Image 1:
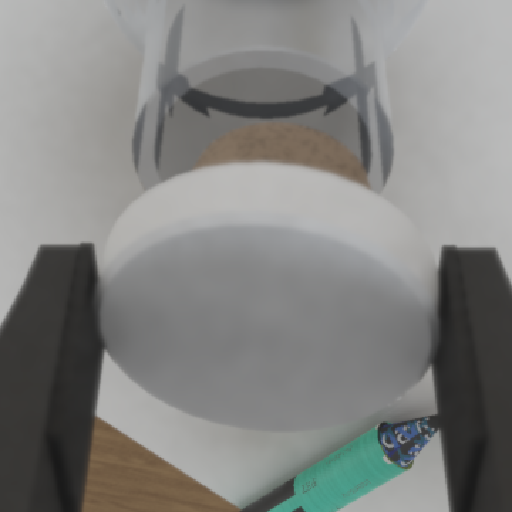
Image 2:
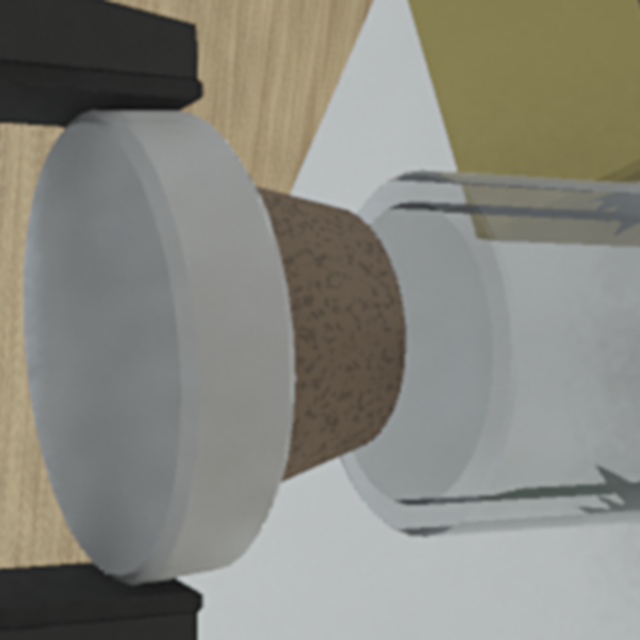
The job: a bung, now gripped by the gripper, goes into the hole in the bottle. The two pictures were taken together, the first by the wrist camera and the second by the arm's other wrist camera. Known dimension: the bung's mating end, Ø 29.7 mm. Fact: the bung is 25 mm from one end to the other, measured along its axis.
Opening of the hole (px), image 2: (403, 353)
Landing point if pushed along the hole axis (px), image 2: (400, 329)
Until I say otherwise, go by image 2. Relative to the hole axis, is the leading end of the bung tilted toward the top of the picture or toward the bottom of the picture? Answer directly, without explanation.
Up
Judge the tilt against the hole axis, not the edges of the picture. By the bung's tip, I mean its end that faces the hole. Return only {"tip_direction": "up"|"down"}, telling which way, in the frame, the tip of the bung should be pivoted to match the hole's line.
{"tip_direction": "down"}
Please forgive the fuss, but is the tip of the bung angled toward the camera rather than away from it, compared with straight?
No
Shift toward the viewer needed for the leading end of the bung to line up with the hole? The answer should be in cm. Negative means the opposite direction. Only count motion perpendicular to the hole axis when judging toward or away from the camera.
0.05
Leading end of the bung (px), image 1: (280, 189)
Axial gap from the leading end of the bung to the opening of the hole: 0.73 cm
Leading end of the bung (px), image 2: (335, 328)
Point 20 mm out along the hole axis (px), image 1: (261, 258)
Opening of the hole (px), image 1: (263, 158)
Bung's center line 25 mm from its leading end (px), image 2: (93, 349)
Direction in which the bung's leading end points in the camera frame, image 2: [0.90, -0.08, 0.42]
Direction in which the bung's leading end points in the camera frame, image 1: [0.09, -0.75, 0.65]
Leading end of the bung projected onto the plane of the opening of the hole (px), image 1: (280, 155)
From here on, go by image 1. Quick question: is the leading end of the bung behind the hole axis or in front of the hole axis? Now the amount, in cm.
In front, 0.05 cm
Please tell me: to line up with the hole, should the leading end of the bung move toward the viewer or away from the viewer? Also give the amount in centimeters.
Away, 0.05 cm
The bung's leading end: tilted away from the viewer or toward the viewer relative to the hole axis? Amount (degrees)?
Toward, 4.0°
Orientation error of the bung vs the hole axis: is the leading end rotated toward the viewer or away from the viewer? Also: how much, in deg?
Toward, 4.0°
